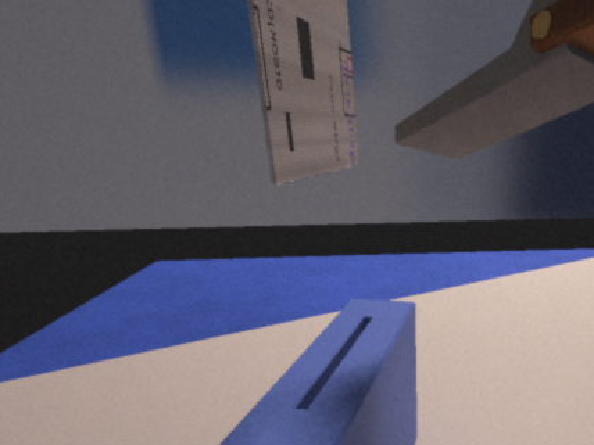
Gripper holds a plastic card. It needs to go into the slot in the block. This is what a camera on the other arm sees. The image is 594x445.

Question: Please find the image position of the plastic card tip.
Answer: (325, 173)
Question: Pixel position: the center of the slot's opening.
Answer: (340, 353)
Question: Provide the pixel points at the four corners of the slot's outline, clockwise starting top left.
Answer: (363, 317), (371, 317), (306, 408), (294, 407)
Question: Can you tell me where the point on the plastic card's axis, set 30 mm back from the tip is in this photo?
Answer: (309, 18)
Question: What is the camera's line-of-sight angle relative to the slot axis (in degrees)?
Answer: 66 deg
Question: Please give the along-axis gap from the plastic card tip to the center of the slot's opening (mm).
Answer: 44.6 mm
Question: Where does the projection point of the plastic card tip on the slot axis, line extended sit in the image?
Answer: (327, 173)
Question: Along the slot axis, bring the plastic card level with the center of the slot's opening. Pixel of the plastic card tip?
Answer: (338, 355)
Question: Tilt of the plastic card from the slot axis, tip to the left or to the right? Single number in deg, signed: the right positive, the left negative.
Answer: 1
